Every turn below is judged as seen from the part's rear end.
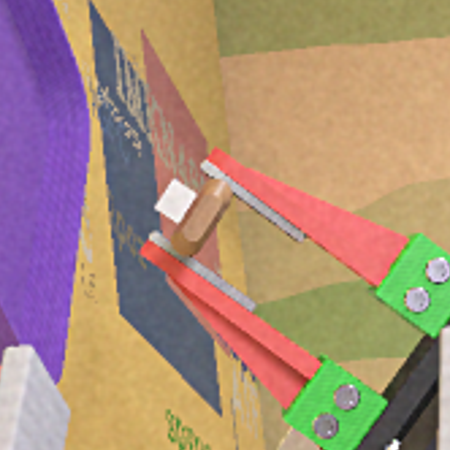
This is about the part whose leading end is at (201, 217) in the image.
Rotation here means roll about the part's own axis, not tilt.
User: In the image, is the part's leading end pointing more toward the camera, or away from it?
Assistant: Toward

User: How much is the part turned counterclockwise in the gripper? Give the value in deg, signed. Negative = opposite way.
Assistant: -3
